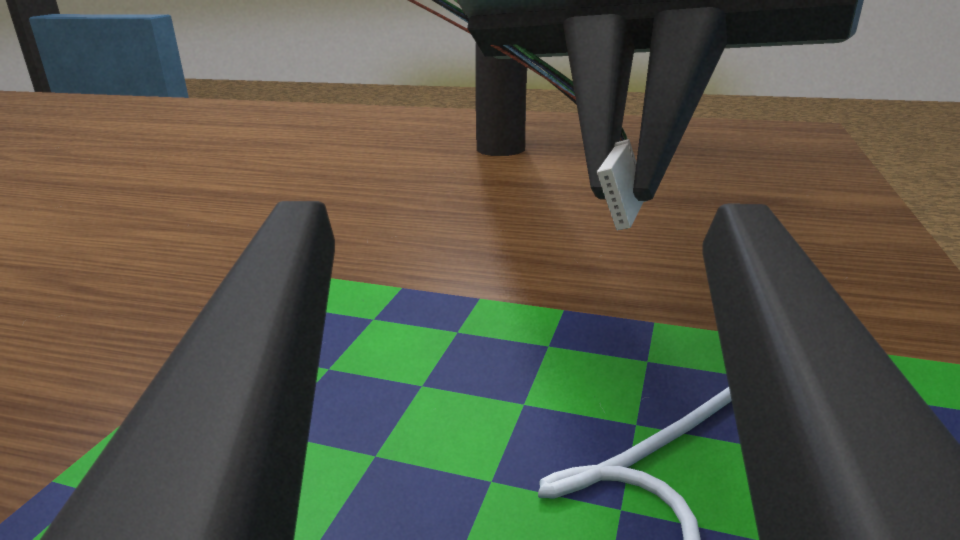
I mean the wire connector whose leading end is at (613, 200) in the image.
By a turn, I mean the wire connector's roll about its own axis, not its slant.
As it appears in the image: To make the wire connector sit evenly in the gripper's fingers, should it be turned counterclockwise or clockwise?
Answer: Clockwise

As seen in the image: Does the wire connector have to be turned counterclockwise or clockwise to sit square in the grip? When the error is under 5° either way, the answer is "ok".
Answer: Clockwise

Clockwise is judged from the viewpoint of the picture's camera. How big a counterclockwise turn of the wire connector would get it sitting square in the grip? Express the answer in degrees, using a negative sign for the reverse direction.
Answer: -16

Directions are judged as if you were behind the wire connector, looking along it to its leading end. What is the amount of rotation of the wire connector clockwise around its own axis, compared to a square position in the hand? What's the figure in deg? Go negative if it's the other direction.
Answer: 16
